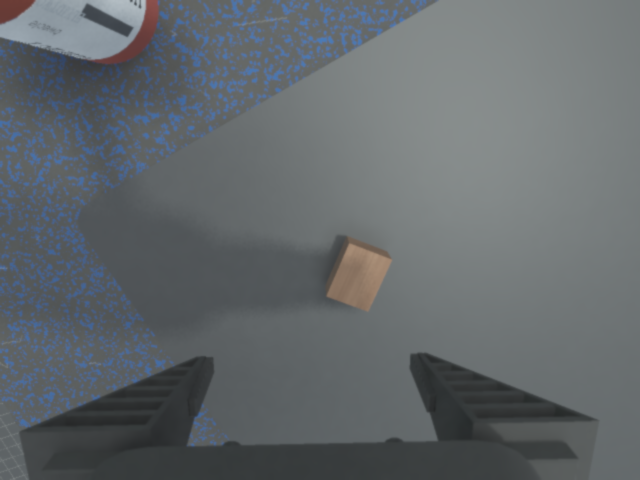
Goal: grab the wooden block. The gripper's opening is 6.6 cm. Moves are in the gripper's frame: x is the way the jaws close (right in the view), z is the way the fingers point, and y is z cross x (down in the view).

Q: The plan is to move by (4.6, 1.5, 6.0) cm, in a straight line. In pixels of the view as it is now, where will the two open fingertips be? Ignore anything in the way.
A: (339, 323) and (476, 321)

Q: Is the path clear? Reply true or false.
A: true
